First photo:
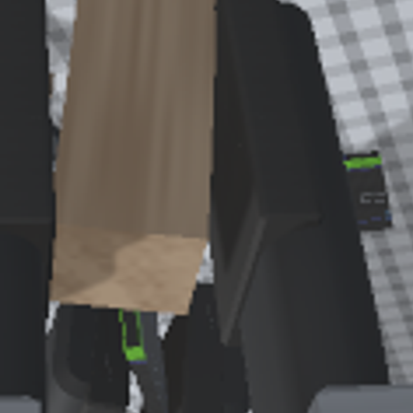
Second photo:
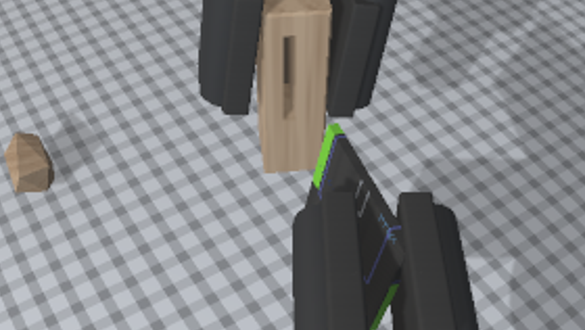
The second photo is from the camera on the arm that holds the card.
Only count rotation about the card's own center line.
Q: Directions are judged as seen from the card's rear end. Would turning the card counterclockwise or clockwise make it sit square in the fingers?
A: Counterclockwise
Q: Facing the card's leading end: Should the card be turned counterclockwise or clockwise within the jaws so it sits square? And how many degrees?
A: Clockwise, 11°
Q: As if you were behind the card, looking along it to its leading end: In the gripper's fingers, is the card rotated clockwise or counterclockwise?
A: Clockwise
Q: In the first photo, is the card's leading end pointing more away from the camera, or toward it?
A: Toward
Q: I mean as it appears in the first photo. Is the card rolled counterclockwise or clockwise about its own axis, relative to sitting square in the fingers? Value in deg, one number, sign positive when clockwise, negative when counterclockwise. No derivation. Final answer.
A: -11
